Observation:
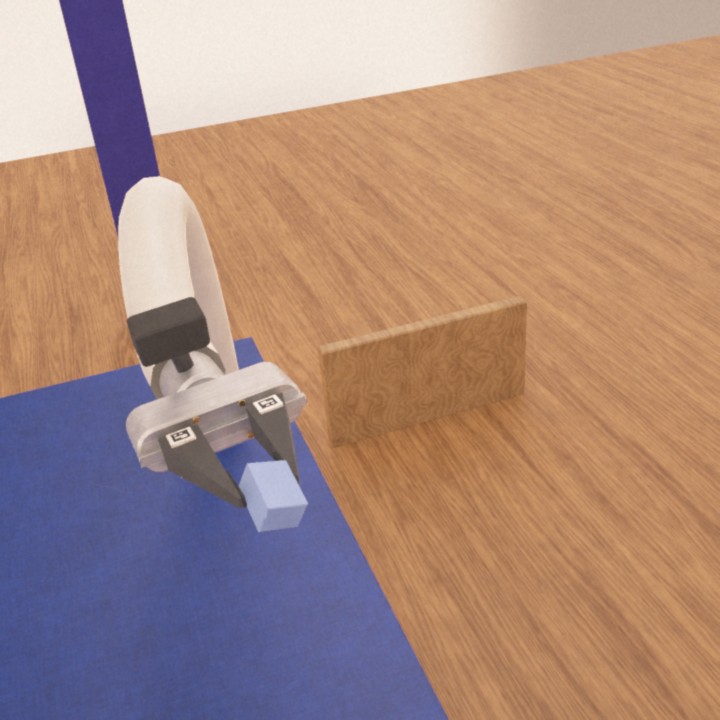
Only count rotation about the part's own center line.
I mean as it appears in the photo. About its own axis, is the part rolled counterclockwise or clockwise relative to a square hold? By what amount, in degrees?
23.0° clockwise

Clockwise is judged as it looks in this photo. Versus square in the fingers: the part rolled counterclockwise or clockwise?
Clockwise

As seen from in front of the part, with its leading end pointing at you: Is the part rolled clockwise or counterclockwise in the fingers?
Clockwise
